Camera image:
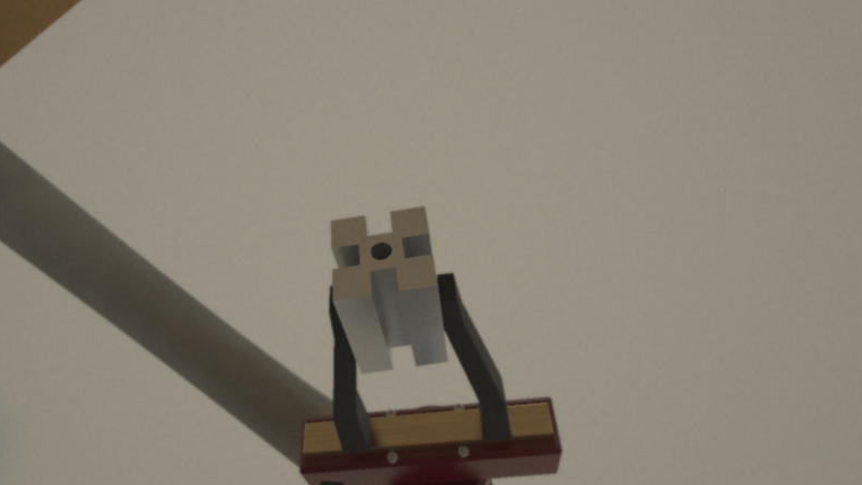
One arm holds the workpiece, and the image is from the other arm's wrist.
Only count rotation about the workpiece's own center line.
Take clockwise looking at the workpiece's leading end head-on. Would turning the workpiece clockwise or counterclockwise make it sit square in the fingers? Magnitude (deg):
3 degrees clockwise
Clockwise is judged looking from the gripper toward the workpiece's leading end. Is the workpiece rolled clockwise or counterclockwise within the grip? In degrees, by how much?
3 degrees clockwise
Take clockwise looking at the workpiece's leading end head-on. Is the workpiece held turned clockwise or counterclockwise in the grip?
counterclockwise
